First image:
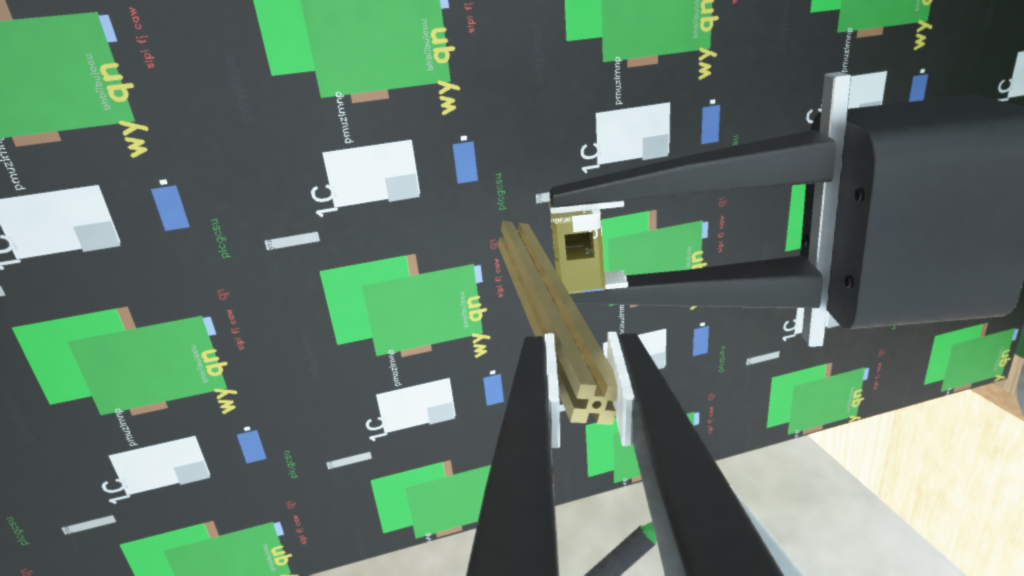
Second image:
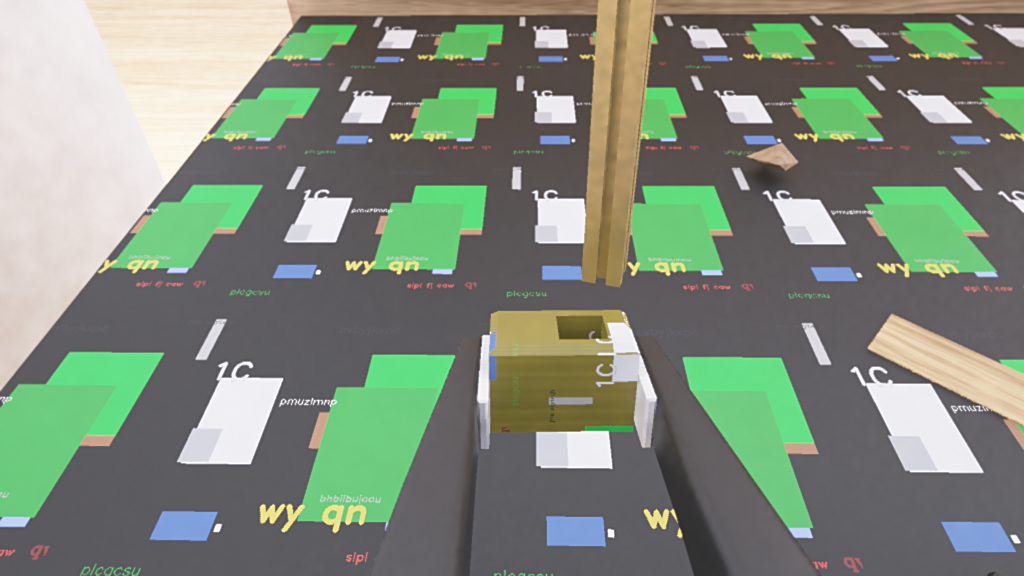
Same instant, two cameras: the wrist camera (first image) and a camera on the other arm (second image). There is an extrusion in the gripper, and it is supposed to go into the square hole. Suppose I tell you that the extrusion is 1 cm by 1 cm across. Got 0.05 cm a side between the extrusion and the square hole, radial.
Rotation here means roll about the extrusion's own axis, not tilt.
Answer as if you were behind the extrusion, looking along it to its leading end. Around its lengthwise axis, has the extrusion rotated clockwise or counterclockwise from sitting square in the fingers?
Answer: clockwise
